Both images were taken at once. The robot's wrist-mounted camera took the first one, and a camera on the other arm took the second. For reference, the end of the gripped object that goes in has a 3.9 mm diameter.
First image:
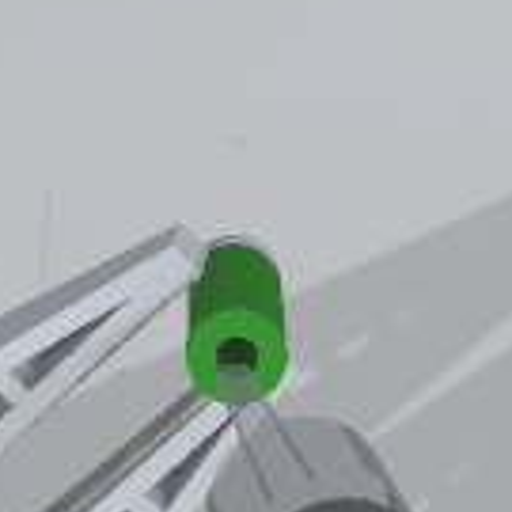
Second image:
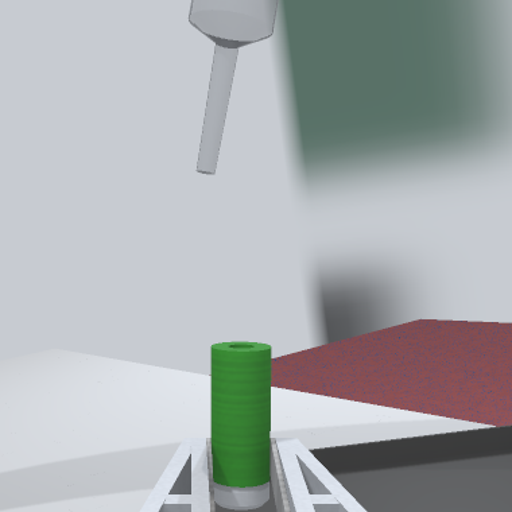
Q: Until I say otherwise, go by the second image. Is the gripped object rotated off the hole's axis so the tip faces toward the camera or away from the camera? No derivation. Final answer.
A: Toward

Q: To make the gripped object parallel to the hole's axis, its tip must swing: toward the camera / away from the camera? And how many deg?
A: Away, 6 deg

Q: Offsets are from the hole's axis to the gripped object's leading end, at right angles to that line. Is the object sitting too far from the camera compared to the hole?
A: Yes
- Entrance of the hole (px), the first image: (237, 357)
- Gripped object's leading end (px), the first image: (234, 380)
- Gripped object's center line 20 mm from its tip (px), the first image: (285, 479)
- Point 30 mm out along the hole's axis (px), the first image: (240, 474)
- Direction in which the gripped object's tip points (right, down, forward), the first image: [-0.26, -0.44, 0.86]
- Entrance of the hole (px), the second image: (241, 346)
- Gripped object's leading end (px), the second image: (205, 172)
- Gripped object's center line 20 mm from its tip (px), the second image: (226, 50)
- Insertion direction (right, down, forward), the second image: [0.00, 0.99, 0.13]
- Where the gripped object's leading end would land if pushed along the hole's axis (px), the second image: (205, 341)
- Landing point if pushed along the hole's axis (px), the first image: (231, 281)
